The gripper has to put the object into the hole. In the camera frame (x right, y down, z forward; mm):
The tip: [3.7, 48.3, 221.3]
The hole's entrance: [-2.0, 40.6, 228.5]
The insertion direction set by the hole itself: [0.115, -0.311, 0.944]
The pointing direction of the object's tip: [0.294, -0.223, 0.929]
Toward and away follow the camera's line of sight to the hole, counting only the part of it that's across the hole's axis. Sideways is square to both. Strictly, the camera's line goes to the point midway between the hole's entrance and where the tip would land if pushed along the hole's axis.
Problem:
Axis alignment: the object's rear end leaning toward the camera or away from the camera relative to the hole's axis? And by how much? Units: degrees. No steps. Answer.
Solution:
toward, 2 deg
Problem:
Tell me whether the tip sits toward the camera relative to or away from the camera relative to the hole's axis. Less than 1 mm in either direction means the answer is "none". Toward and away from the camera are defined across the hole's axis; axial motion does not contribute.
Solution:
away
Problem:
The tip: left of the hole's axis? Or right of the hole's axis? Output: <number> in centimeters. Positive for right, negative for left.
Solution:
0.75
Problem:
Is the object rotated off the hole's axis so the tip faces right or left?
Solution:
right
